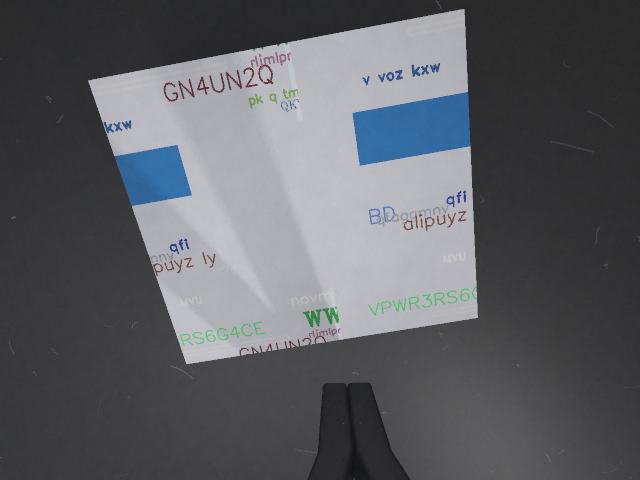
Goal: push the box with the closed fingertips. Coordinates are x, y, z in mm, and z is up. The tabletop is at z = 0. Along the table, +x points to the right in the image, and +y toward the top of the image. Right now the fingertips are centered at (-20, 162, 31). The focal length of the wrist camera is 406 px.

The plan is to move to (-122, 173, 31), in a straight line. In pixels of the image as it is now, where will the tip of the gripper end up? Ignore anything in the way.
(12, 374)

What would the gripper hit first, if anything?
Nothing

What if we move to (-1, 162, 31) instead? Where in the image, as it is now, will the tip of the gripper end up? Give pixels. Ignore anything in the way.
(405, 398)
